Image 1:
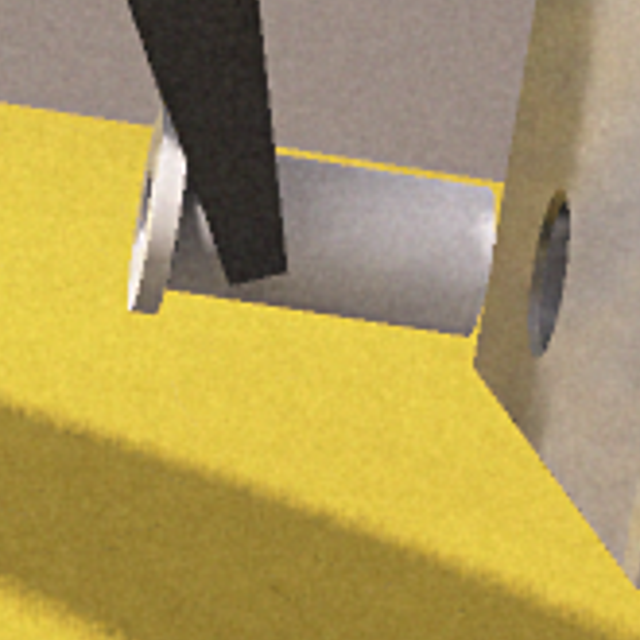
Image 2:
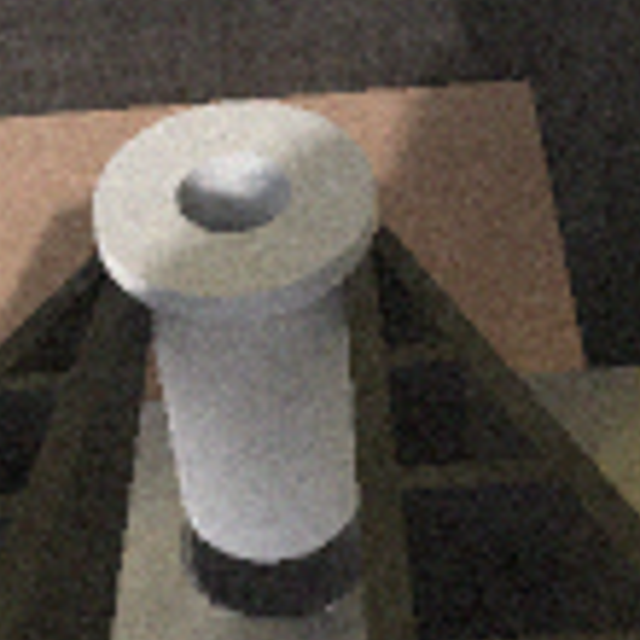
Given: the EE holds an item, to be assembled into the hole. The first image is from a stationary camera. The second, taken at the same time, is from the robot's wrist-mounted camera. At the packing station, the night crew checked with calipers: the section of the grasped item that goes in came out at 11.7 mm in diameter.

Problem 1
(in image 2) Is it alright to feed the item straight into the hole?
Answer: Yes. It's lined up and straight, so slide it straight in.
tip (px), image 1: x=477, y=261
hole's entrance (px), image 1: x=548, y=273
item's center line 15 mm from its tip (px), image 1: x=287, y=231
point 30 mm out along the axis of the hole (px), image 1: x=167, y=213
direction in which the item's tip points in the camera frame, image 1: [0.99, 0.16, 0.06]
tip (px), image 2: x=272, y=485
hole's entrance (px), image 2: x=278, y=537
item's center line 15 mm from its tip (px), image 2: x=251, y=329
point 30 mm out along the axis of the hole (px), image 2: x=237, y=215
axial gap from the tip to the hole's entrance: 5.6 mm
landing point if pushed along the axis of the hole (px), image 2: x=279, y=537
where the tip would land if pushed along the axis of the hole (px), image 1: x=548, y=273
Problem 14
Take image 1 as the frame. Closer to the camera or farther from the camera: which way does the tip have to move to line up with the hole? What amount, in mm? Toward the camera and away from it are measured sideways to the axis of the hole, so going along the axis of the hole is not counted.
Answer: 0.0 mm
